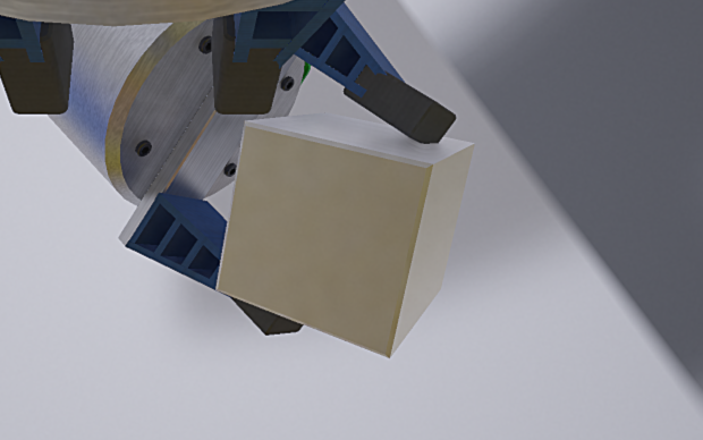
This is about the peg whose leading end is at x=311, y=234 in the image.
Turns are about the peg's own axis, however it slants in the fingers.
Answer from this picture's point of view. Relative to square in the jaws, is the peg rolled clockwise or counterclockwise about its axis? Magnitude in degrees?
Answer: Counterclockwise, 21.7°
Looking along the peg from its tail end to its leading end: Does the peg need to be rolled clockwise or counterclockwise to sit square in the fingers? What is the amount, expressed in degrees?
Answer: Counterclockwise, 21.7°
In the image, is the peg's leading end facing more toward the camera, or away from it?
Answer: Toward
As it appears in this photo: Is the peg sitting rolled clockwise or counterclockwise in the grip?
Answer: Counterclockwise
